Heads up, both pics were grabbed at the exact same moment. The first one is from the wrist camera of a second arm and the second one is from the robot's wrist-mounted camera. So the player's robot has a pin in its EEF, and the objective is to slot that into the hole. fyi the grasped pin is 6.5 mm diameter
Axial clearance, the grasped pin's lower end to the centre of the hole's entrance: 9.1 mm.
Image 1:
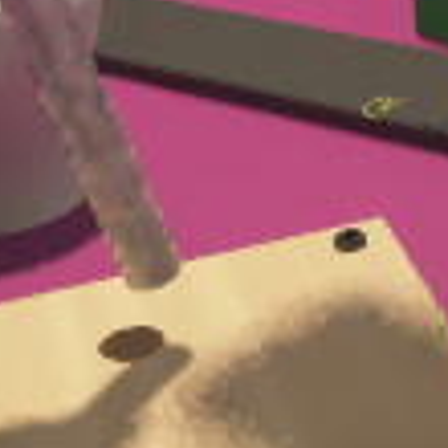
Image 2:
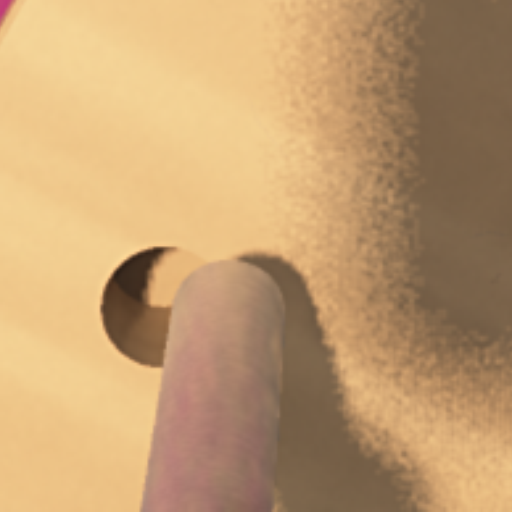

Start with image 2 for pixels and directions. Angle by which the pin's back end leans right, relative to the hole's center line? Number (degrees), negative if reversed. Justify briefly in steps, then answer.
Tip at x=228, y=310
20 mm back along its center line: x=209, y=494
If it were straight, that would be at x=239, y=422
The difference has a component of 33.7 px left
At about 20.31 px/mm, that's 33.7 / 20.31 = 1.7 mm
Its back end leans asin(1.7 / 20) = 5° that way, so its tip points right
=> -5
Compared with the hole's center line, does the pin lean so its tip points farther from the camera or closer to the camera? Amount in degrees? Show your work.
Tip at x=228, y=310
20 mm back along its center line: x=209, y=494
If it were straight, that would be at x=239, y=422
The difference has a component of 72.9 px farther from the camera
At about 19.48 px/mm, that's 72.9 / 19.48 = 3.7 mm
Its back end leans asin(3.7 / 20) = 11° that way, so its tip points closer to the camera
=> Closer, 11°
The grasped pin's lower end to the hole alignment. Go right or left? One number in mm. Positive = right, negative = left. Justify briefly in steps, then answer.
Tip at x=228, y=310, hole at x=163, y=307
Gap along the axis ≈ 9.1 mm
Pushed straight in, it lands at x=224, y=270
Its miss has a component of 62.6 px right
Scale that way ≈ 16.35 px/mm
Offset = 62.6 / 16.35 = 3.8 mm
=> -3.8
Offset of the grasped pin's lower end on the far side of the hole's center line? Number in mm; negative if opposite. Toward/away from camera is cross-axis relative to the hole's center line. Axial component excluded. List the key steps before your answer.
Image 2: tip at x=228, y=310, hole at x=163, y=307
Image 1: tip at x=154, y=273, hole at x=131, y=343
Let g be the gap along the axis, d the offset away from image 2's camera, and s the offset to the right in image 2
s ≈ 3.8 mm
In image 2 it looks 0.3 mm out along the axis: 0.27 g + 0.96 d - 0.05 s = 0.3
In image 1 it looks 7.0 mm out along the axis: 0.87 g - 0.28 d - 0.4 s = 7.0
Solving: g = 9.1 mm, d = -2.1 mm
=> -2.1
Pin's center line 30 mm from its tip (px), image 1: x=48, y=38
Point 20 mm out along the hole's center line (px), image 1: x=99, y=184
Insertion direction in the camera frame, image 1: [0.16, 0.86, 0.48]
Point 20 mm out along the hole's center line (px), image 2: x=163, y=410
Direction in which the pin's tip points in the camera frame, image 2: [-0.05, -0.28, 0.96]
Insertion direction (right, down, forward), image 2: [-0.12, -0.10, 0.99]
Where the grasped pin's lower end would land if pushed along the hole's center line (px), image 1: x=167, y=345
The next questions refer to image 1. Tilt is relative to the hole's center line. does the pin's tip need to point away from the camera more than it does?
no
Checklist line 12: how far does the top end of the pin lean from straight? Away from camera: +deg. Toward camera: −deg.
-2°
